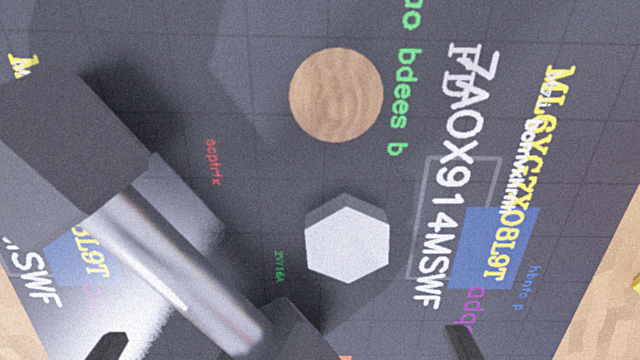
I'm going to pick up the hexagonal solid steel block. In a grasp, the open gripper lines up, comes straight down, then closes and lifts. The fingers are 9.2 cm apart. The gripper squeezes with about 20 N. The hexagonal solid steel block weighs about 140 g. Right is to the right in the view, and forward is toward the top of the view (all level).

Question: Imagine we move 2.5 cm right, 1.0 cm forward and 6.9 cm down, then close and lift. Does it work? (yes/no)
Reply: no
